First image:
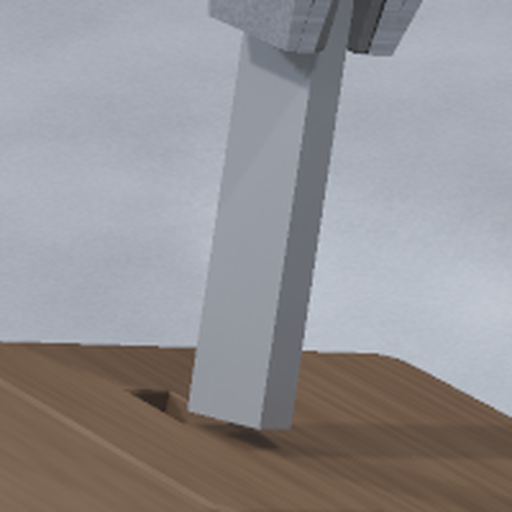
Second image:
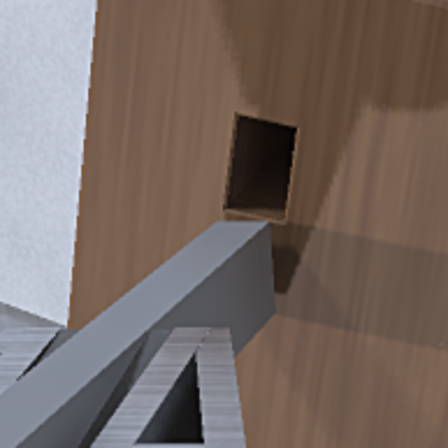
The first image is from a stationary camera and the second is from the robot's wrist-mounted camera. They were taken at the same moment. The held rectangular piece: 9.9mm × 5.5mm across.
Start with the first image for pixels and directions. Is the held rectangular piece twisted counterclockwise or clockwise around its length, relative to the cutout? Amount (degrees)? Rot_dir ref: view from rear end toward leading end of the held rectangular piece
13 deg counterclockwise
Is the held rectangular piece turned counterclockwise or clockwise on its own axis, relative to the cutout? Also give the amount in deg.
13 deg counterclockwise
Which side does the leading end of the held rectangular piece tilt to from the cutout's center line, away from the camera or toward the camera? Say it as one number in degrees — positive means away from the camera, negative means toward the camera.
-6
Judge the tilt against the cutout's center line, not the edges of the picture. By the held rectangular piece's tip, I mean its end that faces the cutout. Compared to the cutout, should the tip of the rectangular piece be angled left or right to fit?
Left.
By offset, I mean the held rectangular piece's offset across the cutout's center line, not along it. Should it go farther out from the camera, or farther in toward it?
Farther out from the camera, 7.6 mm.
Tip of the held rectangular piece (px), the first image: x=239, y=419
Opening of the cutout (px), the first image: x=176, y=406
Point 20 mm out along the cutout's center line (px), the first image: x=217, y=230
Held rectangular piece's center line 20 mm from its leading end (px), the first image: x=266, y=235
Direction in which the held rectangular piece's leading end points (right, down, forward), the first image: [-0.15, 0.99, 0.04]
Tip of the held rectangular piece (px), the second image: x=246, y=267
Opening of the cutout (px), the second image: x=260, y=169
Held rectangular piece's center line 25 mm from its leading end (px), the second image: x=181, y=328
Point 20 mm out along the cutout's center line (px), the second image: x=205, y=235
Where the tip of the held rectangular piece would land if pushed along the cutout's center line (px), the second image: x=252, y=260
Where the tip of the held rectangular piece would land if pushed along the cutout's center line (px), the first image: x=234, y=438
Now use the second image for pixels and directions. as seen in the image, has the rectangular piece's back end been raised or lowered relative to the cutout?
it's been raised.
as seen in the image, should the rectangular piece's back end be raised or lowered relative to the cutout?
it should be lowered.
